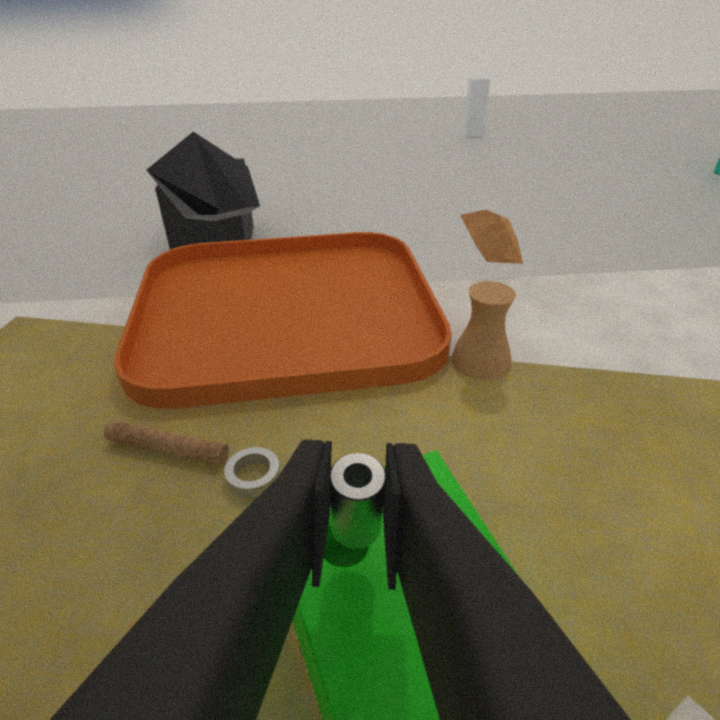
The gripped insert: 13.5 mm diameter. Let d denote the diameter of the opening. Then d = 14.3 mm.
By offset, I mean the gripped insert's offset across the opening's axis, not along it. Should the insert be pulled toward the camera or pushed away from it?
pushed
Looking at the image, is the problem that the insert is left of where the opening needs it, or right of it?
It's right of it.
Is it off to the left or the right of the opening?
right
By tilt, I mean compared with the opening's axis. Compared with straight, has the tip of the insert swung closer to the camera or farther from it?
farther
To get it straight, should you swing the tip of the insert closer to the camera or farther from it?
closer
